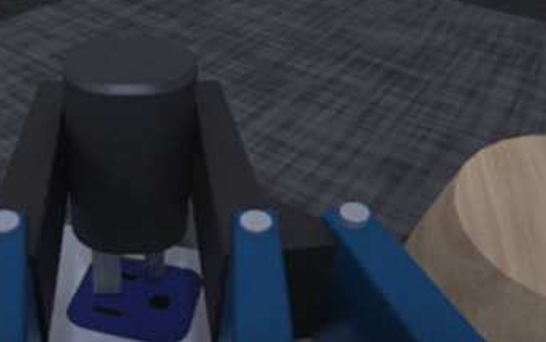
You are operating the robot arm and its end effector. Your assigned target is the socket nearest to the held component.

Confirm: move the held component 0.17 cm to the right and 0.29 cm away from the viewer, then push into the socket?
No. That move goes the wrong way. Turn the held component 16° clockwise, as seen from its tail end. Shift the held component 0.17 cm to the right and 0.29 cm toward the viewer. Then slide it straight in.
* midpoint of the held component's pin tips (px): (129, 272)
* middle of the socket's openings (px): (136, 297)
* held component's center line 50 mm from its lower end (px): (129, 103)
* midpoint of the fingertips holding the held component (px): (129, 126)
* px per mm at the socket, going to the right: 4.1
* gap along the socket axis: 0.62 cm
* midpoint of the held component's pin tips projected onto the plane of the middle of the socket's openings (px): (129, 288)
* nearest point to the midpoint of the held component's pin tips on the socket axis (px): (136, 281)
